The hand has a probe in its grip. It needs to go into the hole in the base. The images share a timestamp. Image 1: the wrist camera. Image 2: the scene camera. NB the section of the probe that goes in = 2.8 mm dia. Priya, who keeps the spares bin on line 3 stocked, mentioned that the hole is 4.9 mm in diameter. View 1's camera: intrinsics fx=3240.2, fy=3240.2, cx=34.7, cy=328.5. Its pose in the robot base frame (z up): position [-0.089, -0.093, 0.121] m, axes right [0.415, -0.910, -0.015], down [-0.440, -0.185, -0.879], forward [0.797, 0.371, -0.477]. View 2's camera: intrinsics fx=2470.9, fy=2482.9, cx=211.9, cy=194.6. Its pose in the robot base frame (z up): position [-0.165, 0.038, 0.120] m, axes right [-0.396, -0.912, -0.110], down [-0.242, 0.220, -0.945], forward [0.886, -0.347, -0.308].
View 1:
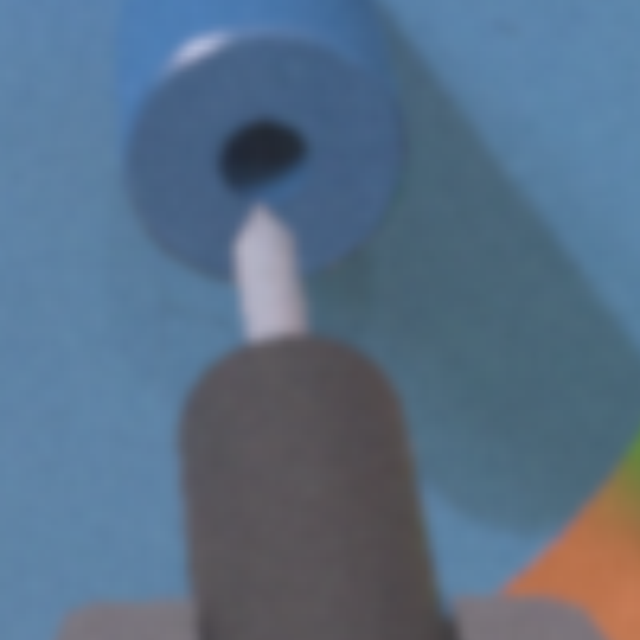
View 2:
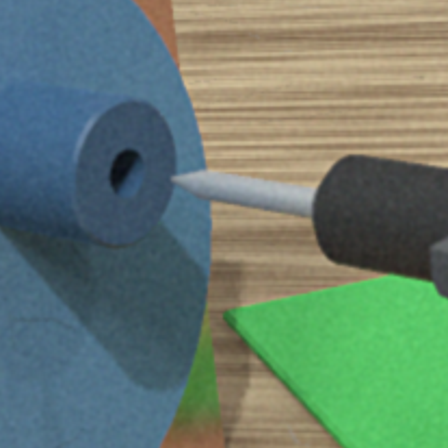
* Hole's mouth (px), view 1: [264, 161]
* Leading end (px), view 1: [260, 211]
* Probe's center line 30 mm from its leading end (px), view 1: [304, 529]
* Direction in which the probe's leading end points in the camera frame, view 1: [0.00, -0.48, 0.88]
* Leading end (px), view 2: [171, 179]
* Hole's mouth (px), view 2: [127, 173]
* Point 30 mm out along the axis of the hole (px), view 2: [364, 214]
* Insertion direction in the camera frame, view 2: [-0.74, -0.13, 0.66]
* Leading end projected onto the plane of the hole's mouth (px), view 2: [121, 170]
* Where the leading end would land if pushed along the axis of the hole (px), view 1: [252, 153]

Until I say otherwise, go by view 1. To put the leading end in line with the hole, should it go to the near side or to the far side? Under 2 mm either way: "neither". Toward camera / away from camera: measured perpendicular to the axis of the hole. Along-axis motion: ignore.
neither

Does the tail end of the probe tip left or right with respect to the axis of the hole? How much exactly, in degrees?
0 degrees

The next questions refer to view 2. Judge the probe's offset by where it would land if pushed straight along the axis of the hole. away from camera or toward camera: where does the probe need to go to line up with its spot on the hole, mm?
away from camera, 1 mm
